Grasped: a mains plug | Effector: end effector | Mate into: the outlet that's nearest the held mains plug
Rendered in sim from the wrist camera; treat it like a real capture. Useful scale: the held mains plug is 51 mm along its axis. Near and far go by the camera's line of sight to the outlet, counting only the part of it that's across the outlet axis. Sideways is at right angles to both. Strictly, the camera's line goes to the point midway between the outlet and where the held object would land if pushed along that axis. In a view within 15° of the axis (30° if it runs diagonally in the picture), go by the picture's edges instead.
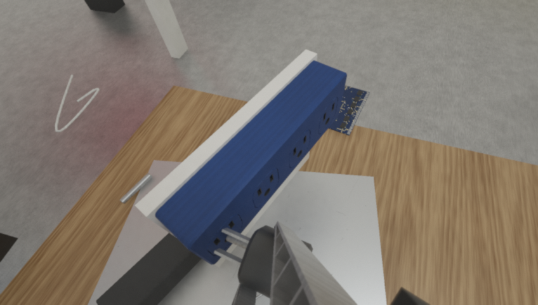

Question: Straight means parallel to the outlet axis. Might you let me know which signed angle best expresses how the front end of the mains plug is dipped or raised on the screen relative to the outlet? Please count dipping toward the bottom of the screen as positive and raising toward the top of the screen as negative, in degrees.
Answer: +15°

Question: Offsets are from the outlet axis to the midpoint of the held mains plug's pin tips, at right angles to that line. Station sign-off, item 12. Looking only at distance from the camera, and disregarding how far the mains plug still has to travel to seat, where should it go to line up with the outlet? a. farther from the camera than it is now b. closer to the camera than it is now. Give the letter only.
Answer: a

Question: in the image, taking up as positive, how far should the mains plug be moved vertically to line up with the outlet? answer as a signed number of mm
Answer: +2 mm

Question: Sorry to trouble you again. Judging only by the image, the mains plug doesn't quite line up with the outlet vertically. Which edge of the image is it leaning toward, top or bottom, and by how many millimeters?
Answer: Bottom, 2 mm

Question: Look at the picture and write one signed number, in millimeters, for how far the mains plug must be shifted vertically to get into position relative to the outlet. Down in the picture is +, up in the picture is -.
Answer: -2 mm
